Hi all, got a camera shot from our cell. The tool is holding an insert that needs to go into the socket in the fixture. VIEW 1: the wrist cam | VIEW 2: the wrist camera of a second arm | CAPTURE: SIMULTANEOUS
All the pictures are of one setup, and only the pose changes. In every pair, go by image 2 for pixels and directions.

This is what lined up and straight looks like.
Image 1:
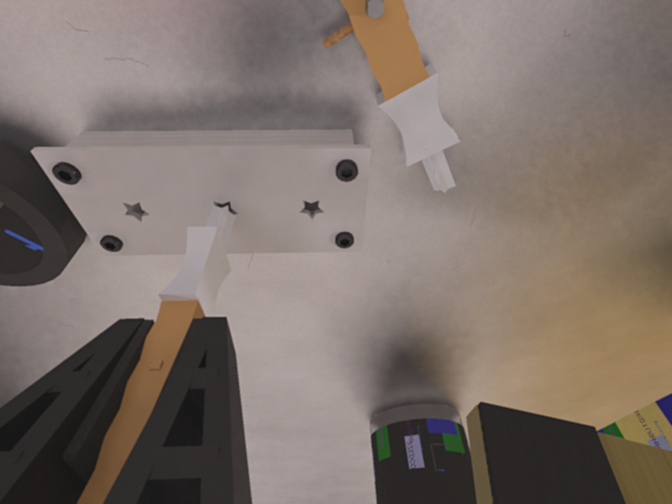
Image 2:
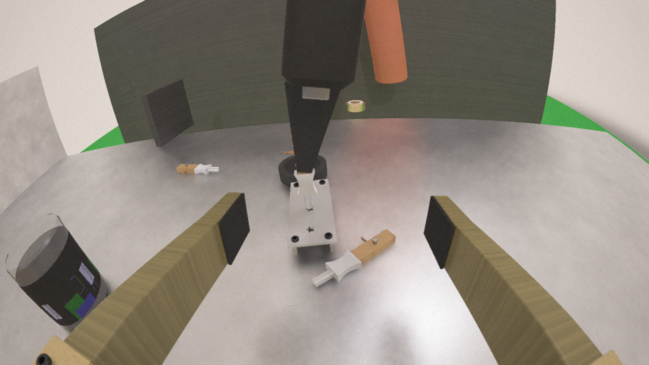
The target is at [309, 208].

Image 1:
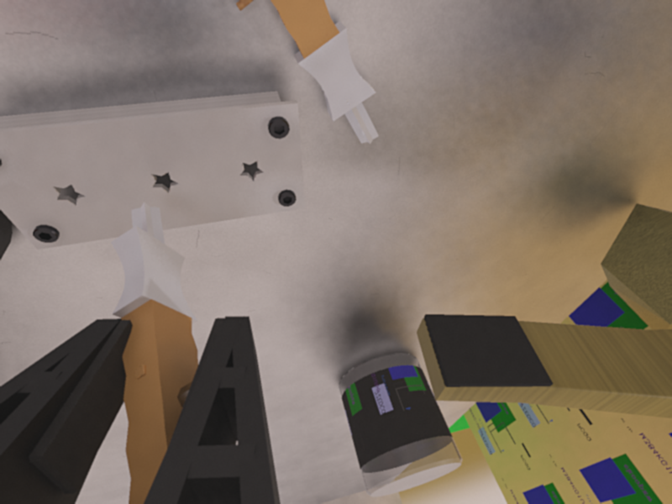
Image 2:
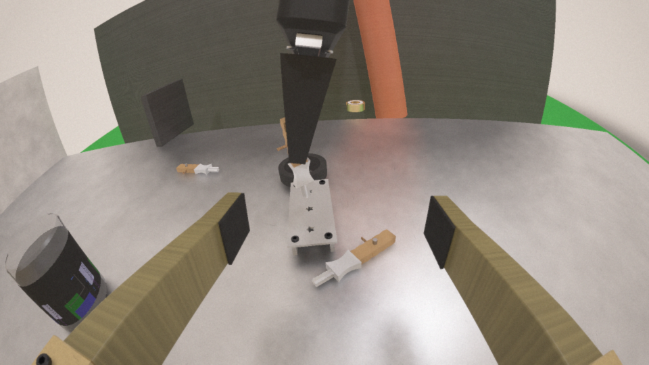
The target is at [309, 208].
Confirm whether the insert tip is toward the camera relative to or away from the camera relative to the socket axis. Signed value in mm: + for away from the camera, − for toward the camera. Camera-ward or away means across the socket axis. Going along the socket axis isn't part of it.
4

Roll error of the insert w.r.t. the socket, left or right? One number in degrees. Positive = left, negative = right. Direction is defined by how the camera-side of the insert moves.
-24

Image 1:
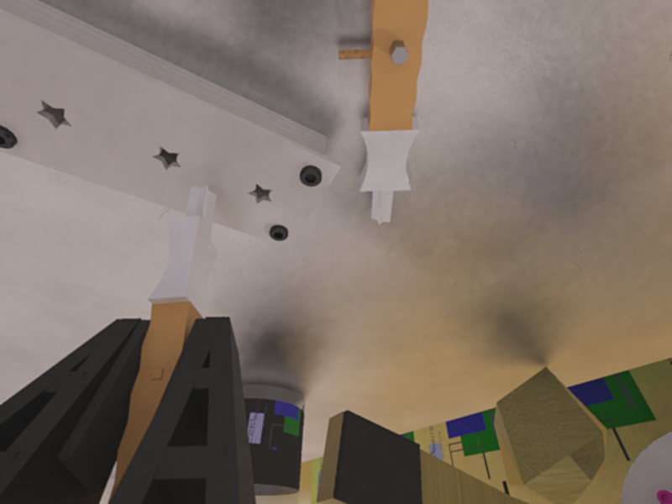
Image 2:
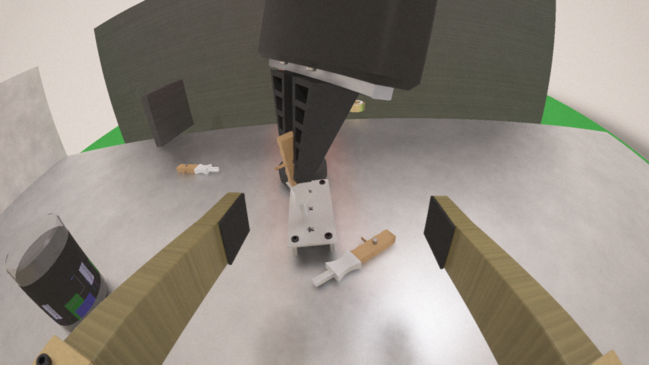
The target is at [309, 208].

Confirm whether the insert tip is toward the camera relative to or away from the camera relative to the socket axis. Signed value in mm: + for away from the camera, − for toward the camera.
-10

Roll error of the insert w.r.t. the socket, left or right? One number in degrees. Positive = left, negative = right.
-27

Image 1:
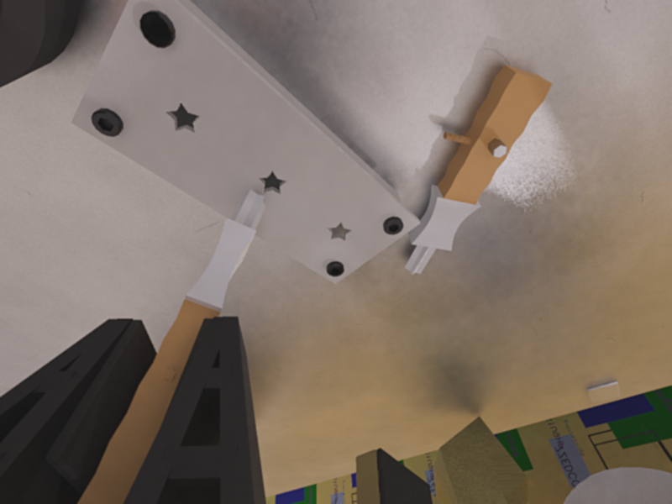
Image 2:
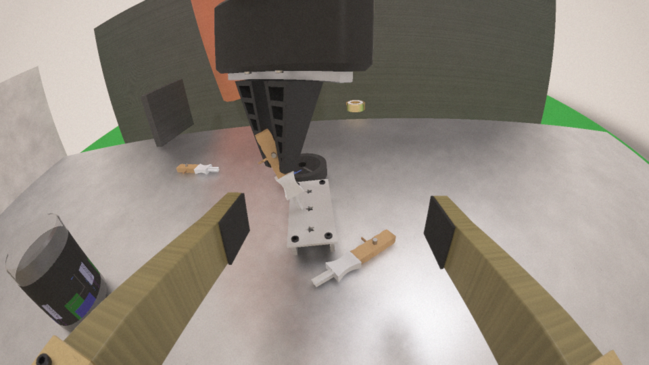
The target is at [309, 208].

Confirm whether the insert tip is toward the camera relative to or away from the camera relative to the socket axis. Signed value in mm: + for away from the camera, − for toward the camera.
1

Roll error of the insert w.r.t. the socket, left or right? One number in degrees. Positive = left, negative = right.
-18

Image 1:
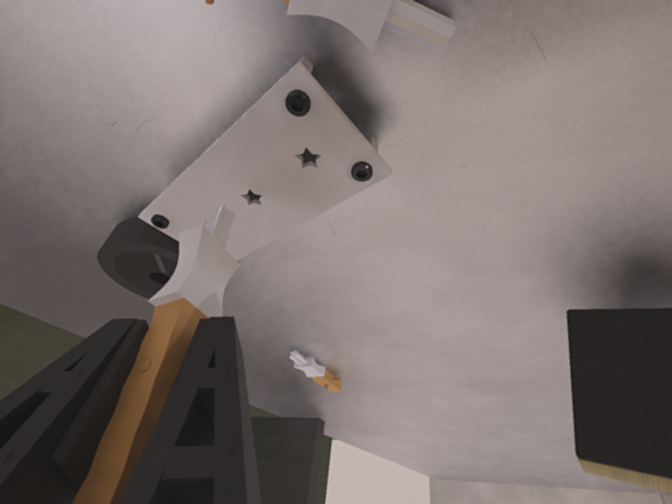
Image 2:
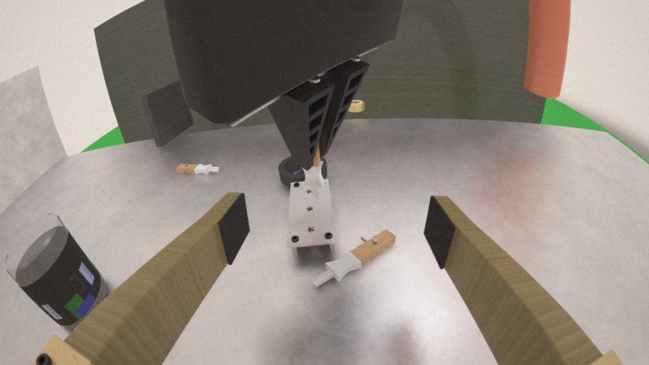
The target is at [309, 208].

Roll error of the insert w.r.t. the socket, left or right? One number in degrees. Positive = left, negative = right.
18
